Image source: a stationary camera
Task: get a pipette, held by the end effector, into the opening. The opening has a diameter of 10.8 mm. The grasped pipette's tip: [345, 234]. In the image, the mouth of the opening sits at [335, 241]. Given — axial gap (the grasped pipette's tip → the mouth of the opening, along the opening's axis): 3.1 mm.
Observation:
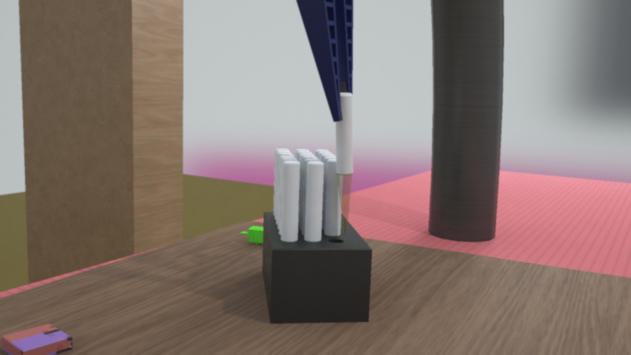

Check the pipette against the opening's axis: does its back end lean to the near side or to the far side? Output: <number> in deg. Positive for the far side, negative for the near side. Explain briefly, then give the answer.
If it were straight, the pipette would be seen about 76° from end-on
It's seen about 70° from end-on
Its back end leans 76 - 70 = 6° to the near side, so its tip points to the far side
Final answer: -6

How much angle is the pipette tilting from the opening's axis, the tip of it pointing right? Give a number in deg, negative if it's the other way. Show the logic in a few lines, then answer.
Tip at [345, 234]
50 mm back along its center line: [344, 164]
If it were straight, that would be at [348, 162]
The difference has a component of 3.7 px left
At about 1.48 px/mm, that's 3.7 / 1.48 = 2.5 mm
Its back end leans asin(2.5 / 50) = 3° that way, so its tip points right
Final answer: 3
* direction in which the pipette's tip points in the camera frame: [0.02, 0.97, 0.26]
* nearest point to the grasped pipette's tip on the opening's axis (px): [336, 236]
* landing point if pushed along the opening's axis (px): [345, 238]
